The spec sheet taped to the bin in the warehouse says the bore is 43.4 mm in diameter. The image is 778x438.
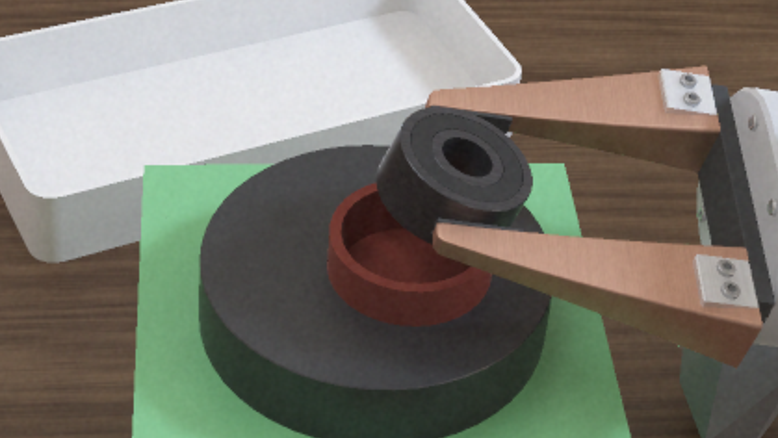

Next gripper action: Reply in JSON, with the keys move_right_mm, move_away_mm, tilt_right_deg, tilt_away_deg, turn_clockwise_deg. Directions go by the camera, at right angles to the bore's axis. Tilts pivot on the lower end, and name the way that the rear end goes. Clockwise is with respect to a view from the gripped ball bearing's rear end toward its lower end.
{"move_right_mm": -7.5, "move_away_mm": -1.5, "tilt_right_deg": -19, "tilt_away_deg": -1, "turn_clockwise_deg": 0}
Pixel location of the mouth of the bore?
[413, 233]
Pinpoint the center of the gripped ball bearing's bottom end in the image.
[442, 199]
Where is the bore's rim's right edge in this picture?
[484, 240]
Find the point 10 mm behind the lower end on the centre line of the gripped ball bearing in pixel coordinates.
[456, 176]
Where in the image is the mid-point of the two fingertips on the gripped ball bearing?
[431, 168]
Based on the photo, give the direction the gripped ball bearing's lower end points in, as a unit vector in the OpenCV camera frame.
[-0.44, 0.73, 0.52]
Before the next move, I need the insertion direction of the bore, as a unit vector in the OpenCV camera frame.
[-0.13, 0.80, 0.58]
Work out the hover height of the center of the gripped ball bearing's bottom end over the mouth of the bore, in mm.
13.2
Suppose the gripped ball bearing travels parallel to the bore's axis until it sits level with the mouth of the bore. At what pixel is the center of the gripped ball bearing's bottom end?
[438, 232]
